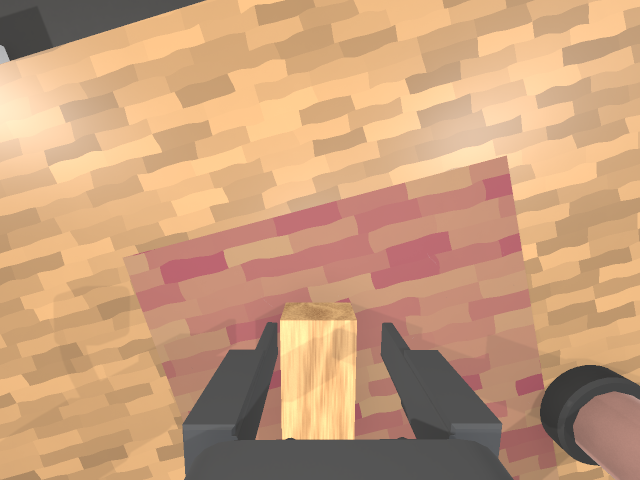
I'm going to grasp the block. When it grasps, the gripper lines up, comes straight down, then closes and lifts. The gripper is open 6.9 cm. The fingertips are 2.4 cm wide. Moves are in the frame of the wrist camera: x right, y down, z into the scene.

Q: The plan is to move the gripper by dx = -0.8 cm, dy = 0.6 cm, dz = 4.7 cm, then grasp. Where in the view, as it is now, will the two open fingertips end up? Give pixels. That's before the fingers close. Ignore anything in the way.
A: (278, 323) and (357, 323)

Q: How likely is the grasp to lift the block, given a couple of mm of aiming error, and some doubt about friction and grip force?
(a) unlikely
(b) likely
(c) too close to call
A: b
